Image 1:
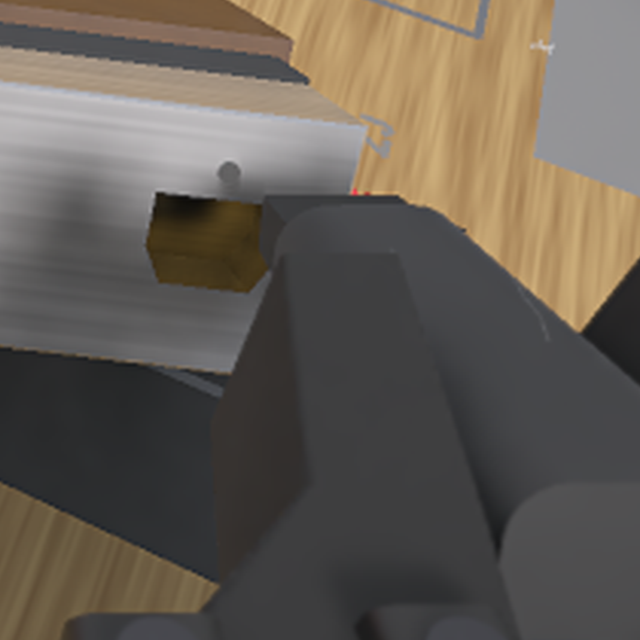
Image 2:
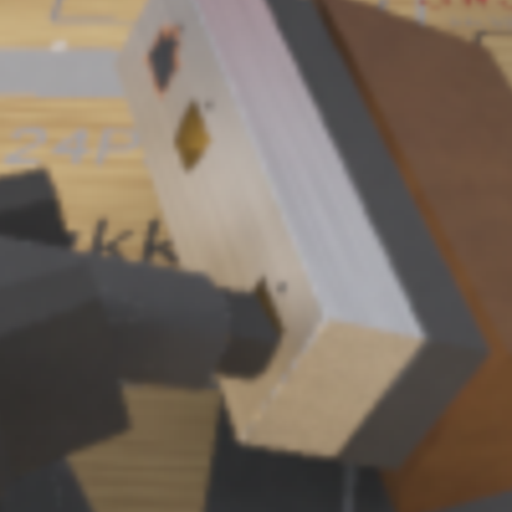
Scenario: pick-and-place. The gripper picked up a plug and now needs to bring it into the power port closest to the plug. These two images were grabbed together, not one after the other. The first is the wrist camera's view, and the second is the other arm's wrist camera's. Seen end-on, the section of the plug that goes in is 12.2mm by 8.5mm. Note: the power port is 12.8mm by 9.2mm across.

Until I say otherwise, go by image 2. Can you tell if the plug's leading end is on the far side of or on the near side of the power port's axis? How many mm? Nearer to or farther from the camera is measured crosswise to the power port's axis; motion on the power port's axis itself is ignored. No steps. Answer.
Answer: near side, 8.8 mm

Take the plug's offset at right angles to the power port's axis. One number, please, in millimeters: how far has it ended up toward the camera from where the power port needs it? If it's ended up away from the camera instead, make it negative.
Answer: +8.8 mm

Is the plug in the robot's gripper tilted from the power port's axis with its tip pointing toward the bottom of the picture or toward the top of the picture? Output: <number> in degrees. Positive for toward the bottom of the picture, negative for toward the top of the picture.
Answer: -2

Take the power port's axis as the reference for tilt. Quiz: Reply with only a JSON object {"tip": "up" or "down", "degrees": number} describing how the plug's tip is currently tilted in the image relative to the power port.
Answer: {"tip": "up", "degrees": 2}

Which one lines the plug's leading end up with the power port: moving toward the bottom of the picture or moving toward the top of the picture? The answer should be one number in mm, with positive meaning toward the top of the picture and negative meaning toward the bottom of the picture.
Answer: 2.6

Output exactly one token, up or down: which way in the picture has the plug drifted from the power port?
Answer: down

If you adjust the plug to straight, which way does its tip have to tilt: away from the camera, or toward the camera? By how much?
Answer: Away from the camera, 2 degrees

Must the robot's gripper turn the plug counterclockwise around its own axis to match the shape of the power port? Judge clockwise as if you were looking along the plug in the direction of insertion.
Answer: no

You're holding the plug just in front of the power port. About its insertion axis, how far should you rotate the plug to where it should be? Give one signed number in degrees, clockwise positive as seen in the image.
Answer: +8°
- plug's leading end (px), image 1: (325, 237)
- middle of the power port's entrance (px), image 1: (212, 244)
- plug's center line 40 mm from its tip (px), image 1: (541, 489)
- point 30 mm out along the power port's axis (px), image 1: (319, 387)
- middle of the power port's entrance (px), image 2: (259, 323)
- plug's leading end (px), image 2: (257, 340)
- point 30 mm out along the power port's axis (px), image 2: (77, 285)
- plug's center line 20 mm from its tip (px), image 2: (130, 321)
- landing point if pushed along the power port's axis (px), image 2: (286, 346)
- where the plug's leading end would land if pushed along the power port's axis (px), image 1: (307, 219)
